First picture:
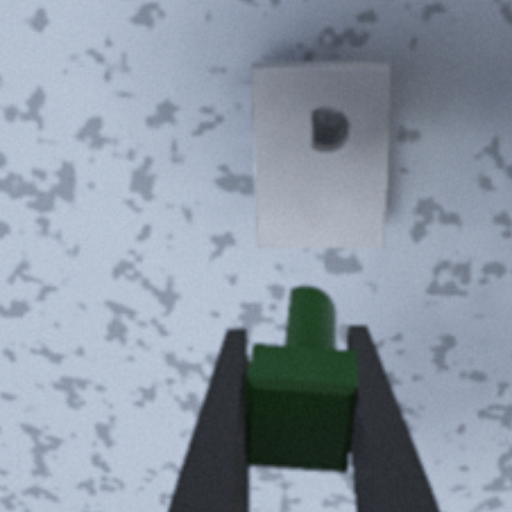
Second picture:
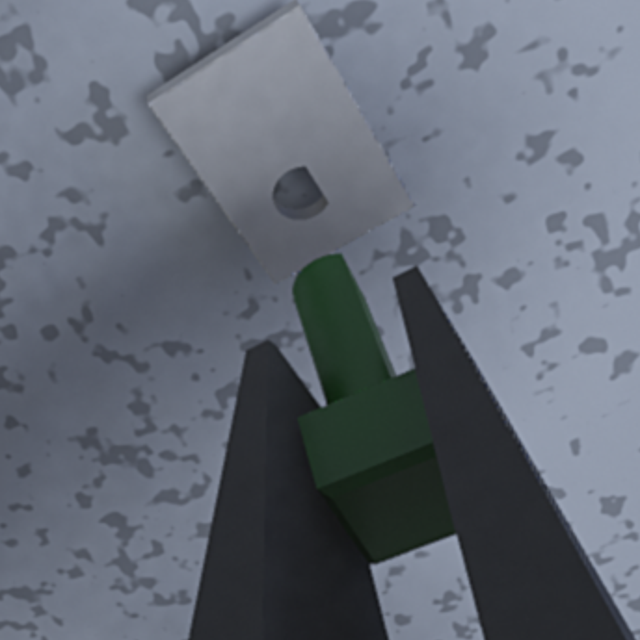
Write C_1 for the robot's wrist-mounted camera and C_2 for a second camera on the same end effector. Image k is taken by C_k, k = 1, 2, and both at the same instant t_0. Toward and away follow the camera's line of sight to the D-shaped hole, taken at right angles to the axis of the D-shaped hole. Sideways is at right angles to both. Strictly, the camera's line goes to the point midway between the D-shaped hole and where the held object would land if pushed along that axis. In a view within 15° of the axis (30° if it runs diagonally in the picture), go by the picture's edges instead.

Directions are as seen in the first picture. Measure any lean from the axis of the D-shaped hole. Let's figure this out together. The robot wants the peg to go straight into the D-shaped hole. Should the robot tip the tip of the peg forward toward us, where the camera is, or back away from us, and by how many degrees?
Forward toward us, 7 degrees.
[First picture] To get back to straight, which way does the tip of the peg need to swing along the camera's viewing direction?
Toward the camera
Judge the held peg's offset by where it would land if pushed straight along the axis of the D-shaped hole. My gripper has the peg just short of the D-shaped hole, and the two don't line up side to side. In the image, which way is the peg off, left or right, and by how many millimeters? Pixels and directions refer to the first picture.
Left, 1.6 mm
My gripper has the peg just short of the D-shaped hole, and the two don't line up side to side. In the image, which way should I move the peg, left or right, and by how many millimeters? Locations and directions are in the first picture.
Right, 1.6 mm
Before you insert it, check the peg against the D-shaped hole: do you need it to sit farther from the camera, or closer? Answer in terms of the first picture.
Closer
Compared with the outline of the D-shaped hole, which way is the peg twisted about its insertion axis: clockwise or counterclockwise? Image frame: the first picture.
It's twisted clockwise.
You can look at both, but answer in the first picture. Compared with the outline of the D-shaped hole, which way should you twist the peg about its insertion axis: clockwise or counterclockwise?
Twist it counterclockwise.
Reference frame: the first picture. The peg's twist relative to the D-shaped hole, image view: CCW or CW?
CW
